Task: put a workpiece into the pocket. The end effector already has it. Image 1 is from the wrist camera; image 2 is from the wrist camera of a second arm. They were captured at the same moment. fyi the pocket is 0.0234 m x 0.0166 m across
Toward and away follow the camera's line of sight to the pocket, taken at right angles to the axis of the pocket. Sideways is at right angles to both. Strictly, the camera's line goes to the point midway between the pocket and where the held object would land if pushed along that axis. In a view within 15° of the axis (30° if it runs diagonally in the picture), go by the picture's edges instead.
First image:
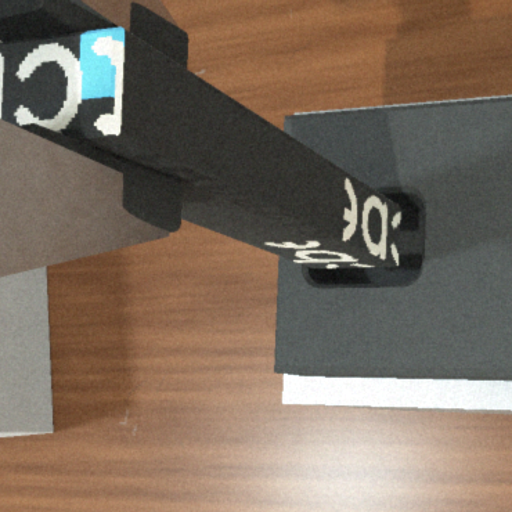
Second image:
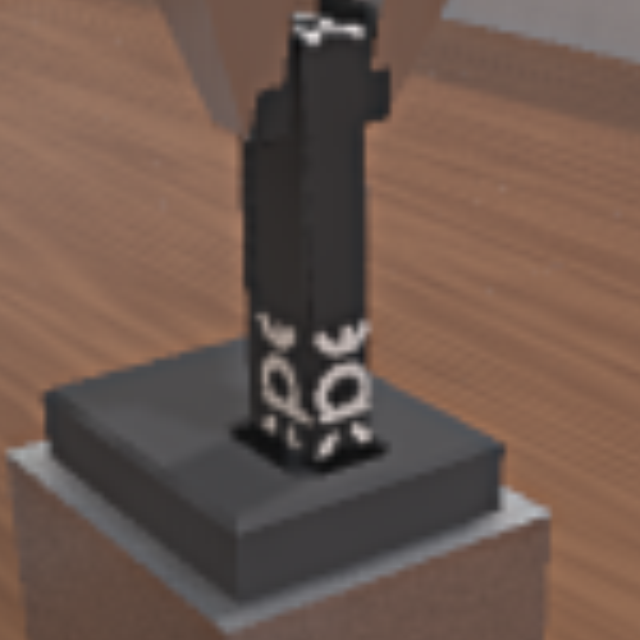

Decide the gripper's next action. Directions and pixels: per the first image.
It's lined up and straight, so guide it straight in.
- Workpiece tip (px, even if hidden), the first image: (357, 238)
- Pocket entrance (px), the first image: (362, 238)
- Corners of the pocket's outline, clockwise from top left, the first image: (308, 195), (422, 190), (419, 282), (304, 283)
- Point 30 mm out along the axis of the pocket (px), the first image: (263, 188)
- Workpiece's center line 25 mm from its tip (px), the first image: (275, 198)
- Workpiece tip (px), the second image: (309, 432)
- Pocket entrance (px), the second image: (305, 438)
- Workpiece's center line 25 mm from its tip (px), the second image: (305, 282)
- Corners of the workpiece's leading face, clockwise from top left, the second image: (254, 423), (305, 408), (365, 442), (313, 459)
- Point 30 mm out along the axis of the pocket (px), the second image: (301, 257)
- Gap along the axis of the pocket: 1 mm
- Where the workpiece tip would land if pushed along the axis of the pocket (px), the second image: (309, 439)
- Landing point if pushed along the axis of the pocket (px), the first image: (359, 239)
